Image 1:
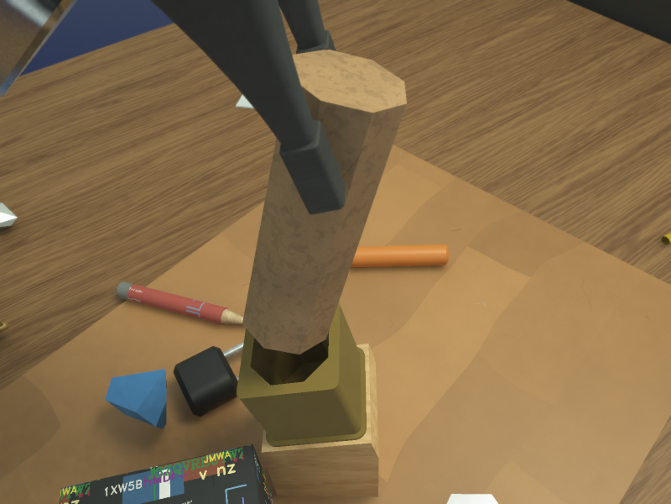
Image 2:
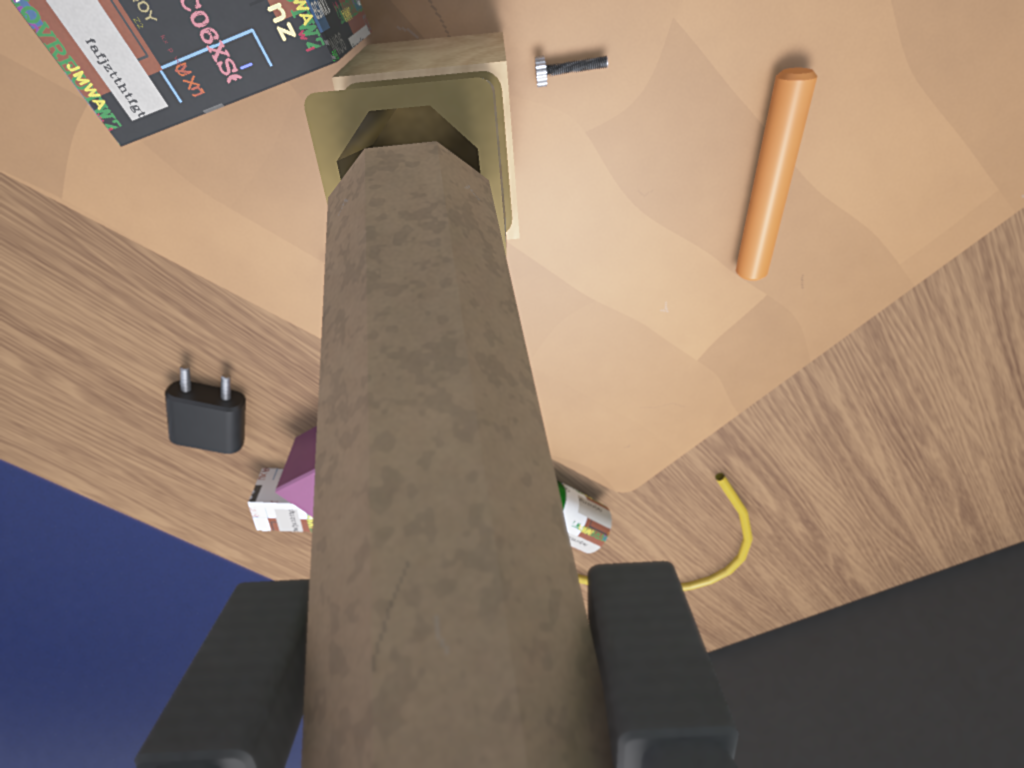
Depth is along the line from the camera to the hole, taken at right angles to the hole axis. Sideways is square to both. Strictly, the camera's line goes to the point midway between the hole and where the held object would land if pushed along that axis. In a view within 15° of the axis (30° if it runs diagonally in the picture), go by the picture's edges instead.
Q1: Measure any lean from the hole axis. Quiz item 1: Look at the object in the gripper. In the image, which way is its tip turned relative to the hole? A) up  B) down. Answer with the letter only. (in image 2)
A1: A
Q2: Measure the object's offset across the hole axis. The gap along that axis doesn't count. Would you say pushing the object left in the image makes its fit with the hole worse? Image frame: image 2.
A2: No
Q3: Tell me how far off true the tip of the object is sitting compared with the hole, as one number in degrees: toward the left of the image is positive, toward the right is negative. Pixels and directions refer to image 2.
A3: 8°
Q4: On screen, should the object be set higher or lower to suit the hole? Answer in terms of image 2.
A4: higher
